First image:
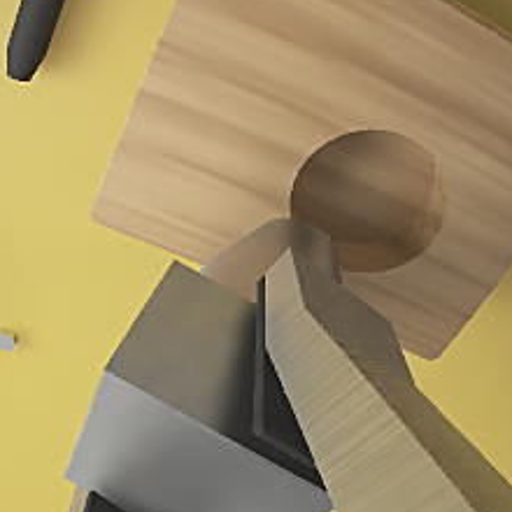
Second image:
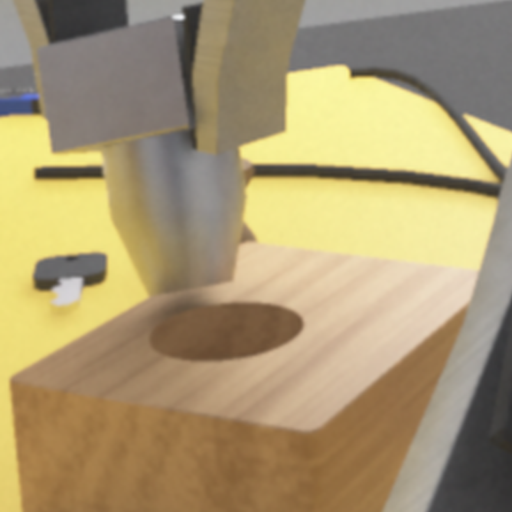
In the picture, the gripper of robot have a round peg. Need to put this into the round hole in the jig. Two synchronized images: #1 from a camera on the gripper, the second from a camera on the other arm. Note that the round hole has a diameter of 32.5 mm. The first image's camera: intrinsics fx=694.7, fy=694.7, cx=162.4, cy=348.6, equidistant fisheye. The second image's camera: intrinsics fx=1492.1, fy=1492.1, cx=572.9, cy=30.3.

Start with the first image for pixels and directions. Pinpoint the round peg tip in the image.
(294, 256)
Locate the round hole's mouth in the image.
(370, 205)
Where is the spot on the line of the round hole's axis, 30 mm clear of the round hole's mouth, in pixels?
(392, 290)
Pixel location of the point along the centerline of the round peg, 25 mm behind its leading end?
(255, 341)
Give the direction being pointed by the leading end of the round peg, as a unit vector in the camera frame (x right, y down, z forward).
[0.41, -0.69, 0.60]
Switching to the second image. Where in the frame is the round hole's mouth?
(227, 330)
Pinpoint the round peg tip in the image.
(191, 288)
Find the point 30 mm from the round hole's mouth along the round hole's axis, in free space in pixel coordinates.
(218, 196)
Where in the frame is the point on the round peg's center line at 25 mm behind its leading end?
(175, 177)
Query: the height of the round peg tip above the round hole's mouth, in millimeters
4.1
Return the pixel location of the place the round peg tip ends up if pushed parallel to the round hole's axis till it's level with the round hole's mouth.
(192, 306)
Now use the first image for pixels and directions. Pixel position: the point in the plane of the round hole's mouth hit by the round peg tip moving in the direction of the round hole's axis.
(294, 245)
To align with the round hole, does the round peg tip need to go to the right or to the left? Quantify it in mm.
16.8 mm right
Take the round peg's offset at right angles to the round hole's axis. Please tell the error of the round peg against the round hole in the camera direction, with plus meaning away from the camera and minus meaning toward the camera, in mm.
+6.6 mm
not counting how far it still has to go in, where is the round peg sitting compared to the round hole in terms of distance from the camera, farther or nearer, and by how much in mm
farther, 6.6 mm
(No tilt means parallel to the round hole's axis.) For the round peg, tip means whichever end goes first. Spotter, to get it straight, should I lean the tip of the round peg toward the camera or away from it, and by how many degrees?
Away from the camera, 4°
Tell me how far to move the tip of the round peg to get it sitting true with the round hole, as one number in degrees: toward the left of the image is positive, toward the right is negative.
19°
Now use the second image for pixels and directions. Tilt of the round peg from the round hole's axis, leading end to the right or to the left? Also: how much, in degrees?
4° right
